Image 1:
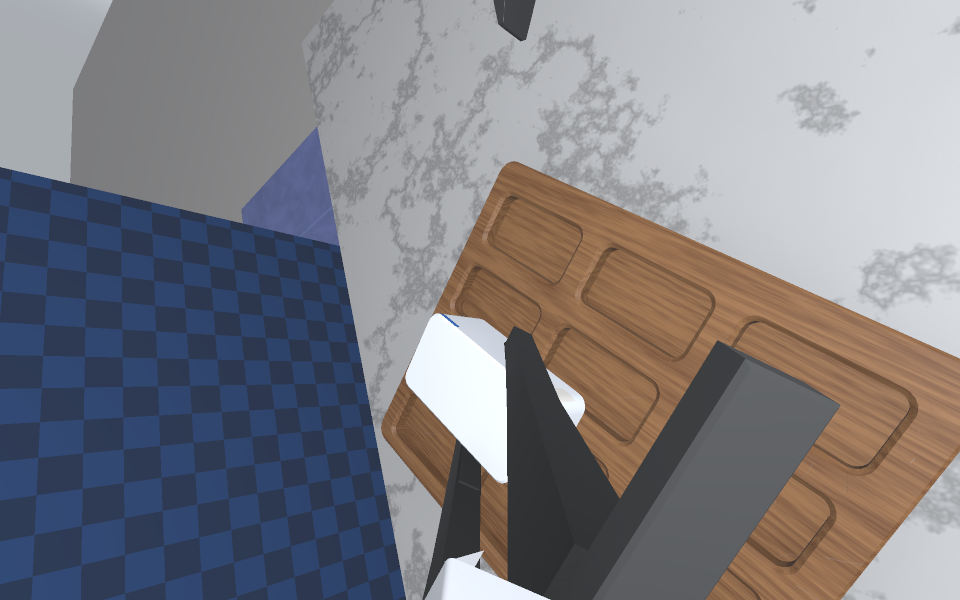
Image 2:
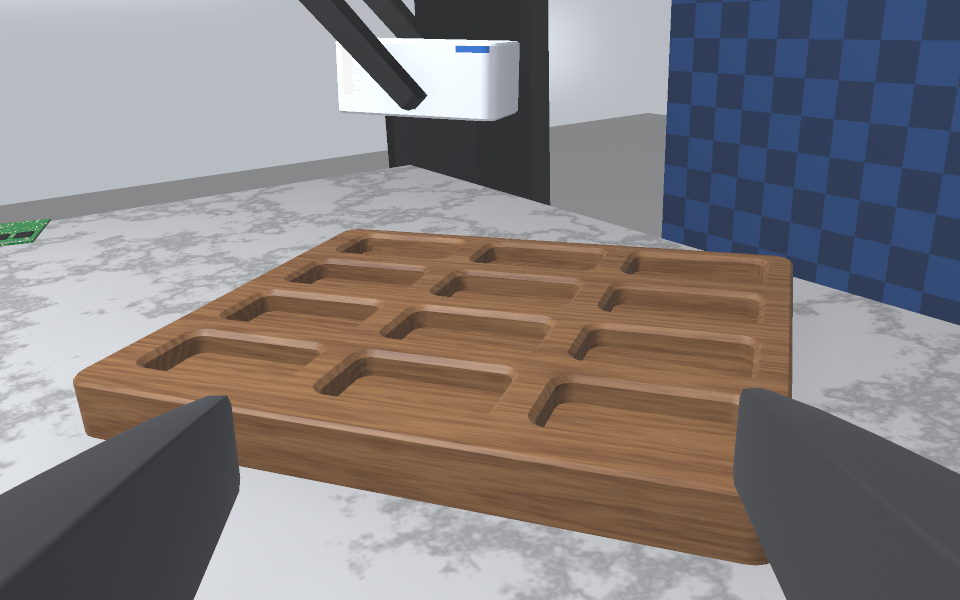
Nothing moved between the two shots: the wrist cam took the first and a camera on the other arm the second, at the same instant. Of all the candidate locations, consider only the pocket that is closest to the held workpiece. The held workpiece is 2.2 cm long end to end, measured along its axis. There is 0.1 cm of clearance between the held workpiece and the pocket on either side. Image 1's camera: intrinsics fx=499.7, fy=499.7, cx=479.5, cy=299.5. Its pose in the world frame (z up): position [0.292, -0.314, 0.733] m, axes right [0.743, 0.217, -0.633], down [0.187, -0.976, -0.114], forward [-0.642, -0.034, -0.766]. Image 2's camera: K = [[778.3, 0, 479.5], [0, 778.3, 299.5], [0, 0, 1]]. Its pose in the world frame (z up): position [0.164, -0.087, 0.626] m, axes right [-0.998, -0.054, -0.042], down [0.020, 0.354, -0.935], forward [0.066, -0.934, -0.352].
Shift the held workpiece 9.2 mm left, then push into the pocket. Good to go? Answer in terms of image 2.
No. That move goes the wrong way. Tilt the held workpiece's rear end 3 degrees left, pivoting on its leading end. Shift the held workpiece 9.2 mm right. Then slide it straight in.
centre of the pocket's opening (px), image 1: x=591, y=381
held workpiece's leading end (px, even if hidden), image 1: x=510, y=389
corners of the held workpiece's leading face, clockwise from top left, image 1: x=478, y=317, x=588, y=402, x=548, y=475, x=449, y=379
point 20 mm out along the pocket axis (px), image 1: x=570, y=382
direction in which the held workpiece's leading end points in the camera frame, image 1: [0.67, 0.11, 0.73]
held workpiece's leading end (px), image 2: x=429, y=112
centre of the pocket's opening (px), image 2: x=468, y=326
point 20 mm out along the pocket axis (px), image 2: x=465, y=274
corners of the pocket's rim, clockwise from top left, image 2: x=379, y=334, x=415, y=305, x=554, y=319, x=529, y=352
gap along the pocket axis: 76.9 mm
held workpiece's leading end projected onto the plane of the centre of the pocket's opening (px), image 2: x=442, y=328
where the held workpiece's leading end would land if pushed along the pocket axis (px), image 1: x=609, y=385
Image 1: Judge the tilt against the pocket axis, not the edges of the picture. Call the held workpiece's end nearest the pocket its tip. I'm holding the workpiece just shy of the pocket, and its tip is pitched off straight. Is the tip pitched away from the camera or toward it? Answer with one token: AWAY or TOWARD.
TOWARD
